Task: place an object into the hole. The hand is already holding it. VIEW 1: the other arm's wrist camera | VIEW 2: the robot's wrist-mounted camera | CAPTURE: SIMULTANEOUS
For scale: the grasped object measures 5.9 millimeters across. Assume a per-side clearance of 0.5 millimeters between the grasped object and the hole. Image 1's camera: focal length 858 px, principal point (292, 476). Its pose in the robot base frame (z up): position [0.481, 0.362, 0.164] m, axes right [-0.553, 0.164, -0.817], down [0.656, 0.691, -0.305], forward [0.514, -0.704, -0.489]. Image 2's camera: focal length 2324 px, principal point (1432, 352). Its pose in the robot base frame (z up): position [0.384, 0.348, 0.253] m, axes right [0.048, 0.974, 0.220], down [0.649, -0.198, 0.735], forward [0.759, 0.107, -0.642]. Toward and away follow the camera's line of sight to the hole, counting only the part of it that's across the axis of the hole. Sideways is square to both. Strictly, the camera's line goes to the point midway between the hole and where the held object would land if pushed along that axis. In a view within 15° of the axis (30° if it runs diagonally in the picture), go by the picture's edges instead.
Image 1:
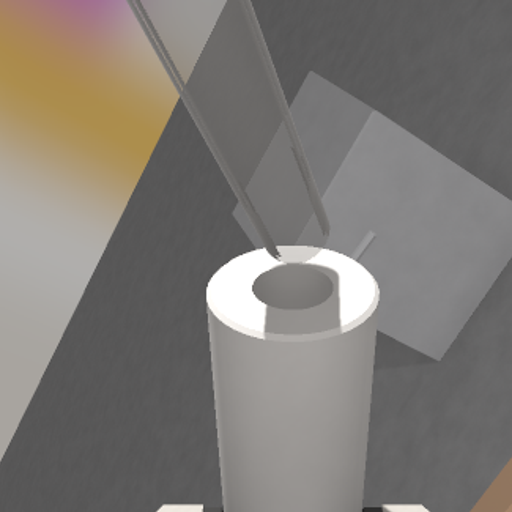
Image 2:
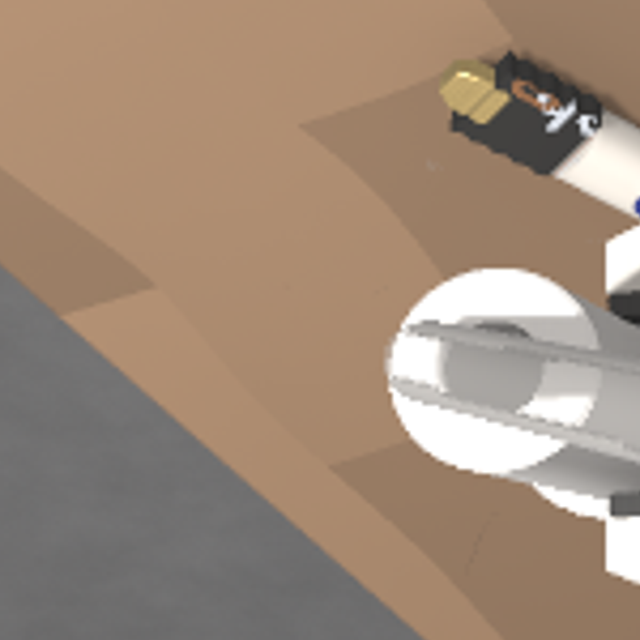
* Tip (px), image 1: (295, 230)
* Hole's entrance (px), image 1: (292, 287)
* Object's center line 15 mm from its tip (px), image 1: (252, 136)
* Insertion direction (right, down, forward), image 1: [0.00, 0.71, 0.70]
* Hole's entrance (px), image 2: (494, 368)
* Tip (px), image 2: (428, 361)
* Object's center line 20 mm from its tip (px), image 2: (536, 386)
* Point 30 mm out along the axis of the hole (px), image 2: (331, 307)
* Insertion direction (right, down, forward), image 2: [-0.08, 0.13, 0.99]
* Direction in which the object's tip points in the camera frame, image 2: [-0.66, -0.07, 0.75]
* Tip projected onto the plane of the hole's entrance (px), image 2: (444, 367)
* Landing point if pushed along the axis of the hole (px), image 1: (295, 265)

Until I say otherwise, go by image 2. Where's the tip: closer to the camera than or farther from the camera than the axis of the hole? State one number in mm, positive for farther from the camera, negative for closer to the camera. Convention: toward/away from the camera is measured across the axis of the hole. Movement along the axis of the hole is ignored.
3

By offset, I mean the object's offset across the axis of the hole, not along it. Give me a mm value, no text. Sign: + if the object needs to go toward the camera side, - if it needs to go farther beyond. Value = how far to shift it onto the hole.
3

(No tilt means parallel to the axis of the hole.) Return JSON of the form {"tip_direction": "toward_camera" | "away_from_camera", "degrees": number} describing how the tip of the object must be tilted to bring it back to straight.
{"tip_direction": "toward_camera", "degrees": 38}

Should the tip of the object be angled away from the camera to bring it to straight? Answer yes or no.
no

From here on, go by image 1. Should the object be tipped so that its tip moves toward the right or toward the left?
Its tip should move toward the left.

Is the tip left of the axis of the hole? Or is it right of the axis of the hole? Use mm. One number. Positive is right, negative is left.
0
